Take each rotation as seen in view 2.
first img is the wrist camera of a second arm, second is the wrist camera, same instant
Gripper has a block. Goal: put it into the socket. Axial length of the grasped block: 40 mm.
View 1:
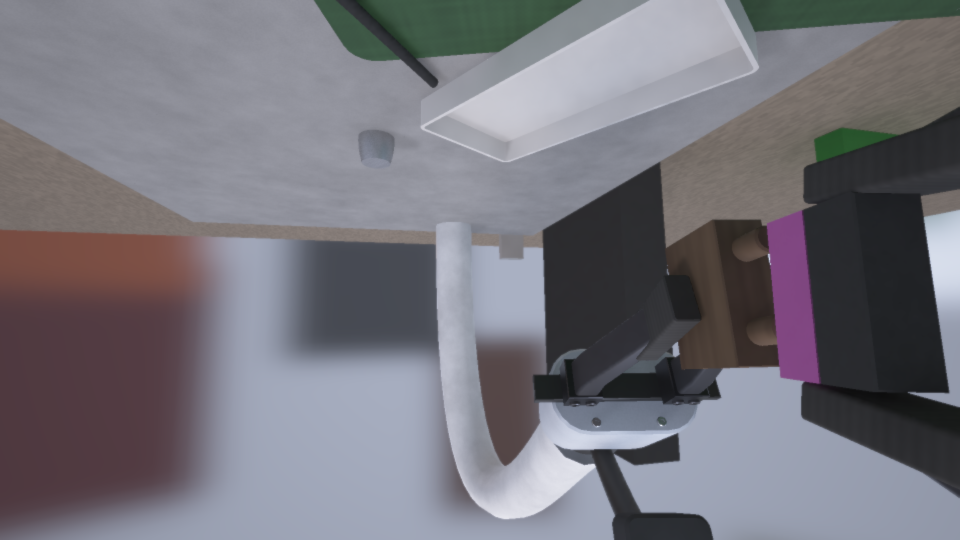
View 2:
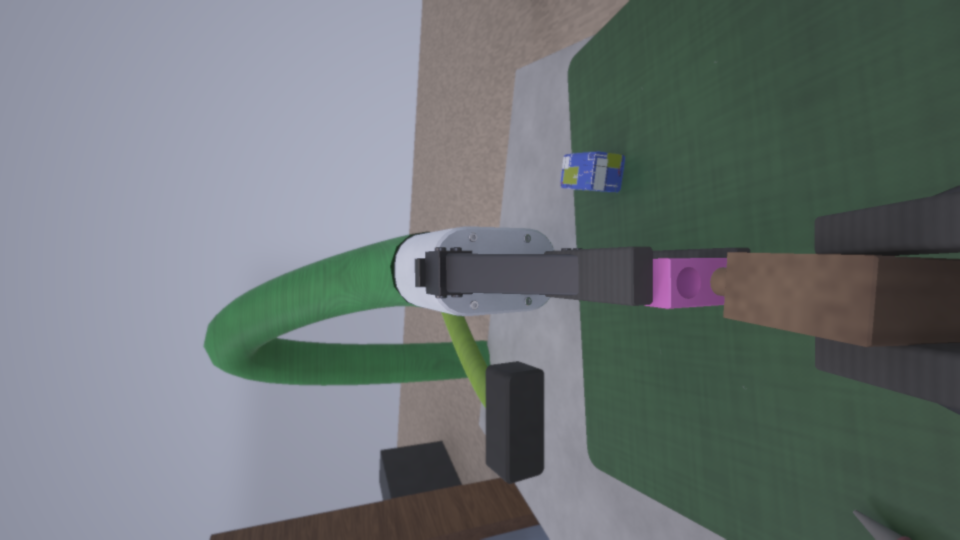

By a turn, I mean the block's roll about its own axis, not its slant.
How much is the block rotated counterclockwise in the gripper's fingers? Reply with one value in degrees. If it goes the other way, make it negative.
-0.3
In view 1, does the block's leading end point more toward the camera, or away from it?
toward
